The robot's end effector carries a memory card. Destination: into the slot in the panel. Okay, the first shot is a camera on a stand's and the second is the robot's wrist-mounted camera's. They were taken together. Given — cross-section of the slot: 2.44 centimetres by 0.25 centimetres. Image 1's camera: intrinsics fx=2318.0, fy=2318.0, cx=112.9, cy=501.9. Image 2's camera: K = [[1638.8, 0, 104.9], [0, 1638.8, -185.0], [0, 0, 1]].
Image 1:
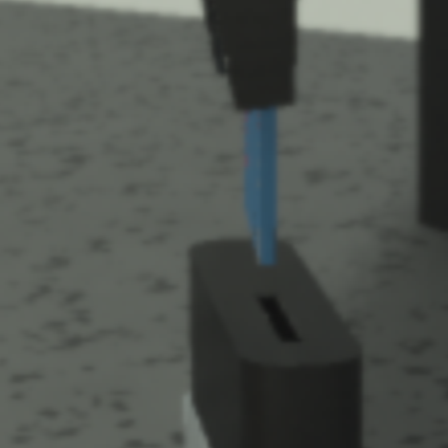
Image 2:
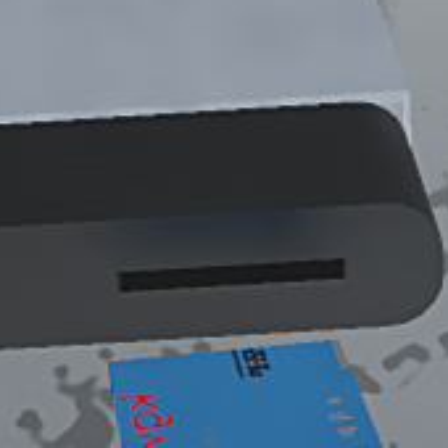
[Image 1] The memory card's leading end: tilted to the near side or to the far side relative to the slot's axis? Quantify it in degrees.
far side, 7°

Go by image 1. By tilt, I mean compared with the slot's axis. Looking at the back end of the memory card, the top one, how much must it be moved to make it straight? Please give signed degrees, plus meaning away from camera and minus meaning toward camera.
+7°

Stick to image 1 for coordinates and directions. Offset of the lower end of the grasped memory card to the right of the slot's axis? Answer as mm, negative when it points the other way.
-2

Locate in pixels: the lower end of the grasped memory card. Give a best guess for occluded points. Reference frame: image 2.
[223, 357]

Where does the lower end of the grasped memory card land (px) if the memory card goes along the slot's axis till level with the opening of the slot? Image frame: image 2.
[217, 296]

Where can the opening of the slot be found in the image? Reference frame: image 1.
[279, 317]

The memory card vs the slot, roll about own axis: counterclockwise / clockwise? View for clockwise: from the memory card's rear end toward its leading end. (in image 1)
clockwise

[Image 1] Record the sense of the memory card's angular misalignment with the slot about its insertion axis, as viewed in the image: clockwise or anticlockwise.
clockwise

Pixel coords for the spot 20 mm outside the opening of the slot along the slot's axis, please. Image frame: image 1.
[277, 165]

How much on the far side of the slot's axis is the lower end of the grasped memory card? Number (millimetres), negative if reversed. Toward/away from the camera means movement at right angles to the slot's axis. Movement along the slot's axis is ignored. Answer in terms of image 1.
1

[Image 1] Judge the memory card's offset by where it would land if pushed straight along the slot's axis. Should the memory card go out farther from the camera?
No

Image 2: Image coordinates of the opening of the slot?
[231, 277]

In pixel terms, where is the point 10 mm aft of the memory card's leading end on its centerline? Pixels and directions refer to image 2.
[242, 420]

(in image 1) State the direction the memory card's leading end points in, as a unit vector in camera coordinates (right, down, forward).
[0.02, 0.90, 0.44]

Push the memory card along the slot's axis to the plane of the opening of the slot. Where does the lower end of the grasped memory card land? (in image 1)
[260, 315]

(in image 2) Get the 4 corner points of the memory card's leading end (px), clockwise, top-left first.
[107, 360], [337, 338], [337, 355], [108, 377]

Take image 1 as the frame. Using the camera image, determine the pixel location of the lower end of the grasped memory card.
[259, 233]

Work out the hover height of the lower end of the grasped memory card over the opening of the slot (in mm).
11 mm

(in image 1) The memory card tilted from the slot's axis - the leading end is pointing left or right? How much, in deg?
left, 1°

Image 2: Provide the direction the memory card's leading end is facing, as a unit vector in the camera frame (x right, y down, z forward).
[-0.11, -0.29, 0.95]

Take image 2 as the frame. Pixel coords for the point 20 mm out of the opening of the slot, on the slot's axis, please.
[244, 394]

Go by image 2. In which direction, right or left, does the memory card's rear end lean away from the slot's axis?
right

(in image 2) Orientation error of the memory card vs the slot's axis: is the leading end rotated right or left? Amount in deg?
left, 7°
